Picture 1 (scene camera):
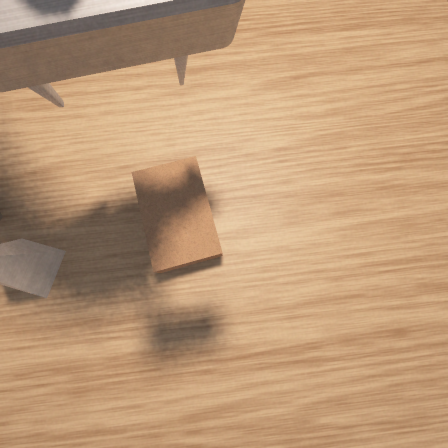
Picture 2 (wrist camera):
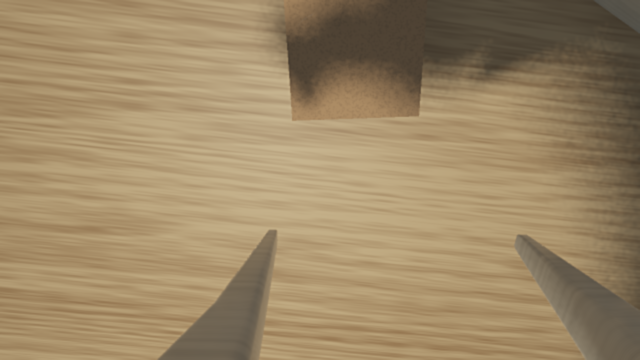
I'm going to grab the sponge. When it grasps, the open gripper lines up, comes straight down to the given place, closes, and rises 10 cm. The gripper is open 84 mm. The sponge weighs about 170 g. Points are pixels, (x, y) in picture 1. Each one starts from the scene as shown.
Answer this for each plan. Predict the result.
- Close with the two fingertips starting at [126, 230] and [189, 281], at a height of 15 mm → It slips out as the fingers close.
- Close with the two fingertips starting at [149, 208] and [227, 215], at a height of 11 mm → A finger hits the sponge on the way in.
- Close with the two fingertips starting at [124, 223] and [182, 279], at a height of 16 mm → It slips out as the fingers close.
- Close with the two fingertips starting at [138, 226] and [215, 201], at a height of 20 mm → It's held firmly, and lifts cleanly.
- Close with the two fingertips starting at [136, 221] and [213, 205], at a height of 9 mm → It's held firmly, and lifts cleanly.
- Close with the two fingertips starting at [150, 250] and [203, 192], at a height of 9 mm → A finger hits the sponge on the way in.
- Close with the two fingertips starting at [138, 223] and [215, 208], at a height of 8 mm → It's held firmly, and lifts cleanly.
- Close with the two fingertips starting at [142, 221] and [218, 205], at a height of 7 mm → It's held firmly, and lifts cleanly.
